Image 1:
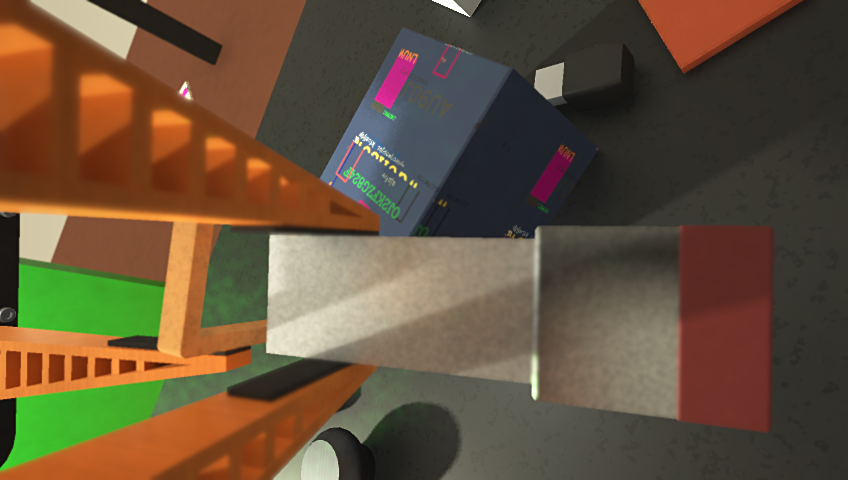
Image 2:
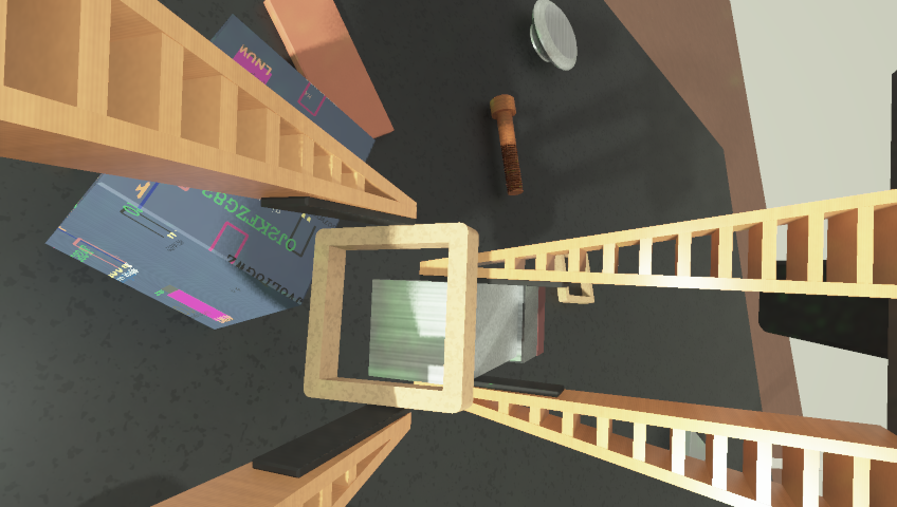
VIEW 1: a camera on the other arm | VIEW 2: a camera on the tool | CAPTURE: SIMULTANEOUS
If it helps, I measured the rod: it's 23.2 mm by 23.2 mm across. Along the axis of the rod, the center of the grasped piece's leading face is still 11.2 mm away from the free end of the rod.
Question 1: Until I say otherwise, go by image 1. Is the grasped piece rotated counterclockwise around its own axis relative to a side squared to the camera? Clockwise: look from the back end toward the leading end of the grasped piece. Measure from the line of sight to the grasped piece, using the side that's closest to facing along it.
No

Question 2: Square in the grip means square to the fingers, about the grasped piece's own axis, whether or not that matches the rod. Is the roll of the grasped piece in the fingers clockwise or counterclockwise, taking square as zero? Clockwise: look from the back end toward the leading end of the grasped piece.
Counterclockwise

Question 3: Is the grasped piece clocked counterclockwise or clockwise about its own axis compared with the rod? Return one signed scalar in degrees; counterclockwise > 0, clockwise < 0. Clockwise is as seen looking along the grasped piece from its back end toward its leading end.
1.9

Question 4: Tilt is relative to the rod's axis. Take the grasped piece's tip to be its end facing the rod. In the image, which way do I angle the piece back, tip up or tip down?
Tip up

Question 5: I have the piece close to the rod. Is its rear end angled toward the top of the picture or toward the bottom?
Top

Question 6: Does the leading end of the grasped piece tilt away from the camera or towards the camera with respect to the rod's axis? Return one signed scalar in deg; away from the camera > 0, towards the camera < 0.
-1.2

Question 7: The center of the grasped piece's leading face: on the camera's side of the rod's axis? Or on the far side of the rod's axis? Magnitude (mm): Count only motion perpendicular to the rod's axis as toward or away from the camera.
Camera's side, 1.7 mm

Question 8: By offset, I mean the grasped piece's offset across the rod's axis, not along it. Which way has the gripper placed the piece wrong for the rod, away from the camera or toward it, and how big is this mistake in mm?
Toward the camera, 1.7 mm.

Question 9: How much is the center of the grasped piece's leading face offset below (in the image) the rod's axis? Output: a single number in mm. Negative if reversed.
-4.4

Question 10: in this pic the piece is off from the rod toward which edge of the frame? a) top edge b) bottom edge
a
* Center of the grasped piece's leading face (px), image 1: (257, 267)
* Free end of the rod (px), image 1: (302, 289)
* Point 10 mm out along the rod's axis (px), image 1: (264, 287)
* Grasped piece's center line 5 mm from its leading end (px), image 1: (239, 264)
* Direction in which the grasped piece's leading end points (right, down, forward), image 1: [0.92, 0.11, -0.38]
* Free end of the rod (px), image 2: (413, 330)
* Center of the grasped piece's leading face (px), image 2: (397, 314)
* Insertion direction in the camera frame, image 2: [0.37, 0.05, 0.93]
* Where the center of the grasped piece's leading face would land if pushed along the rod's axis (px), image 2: (419, 311)
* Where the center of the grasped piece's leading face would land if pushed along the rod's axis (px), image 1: (299, 269)

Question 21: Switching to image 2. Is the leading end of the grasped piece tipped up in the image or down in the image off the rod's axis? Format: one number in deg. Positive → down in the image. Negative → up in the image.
5.6

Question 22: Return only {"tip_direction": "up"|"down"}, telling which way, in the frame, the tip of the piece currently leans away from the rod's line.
{"tip_direction": "down"}
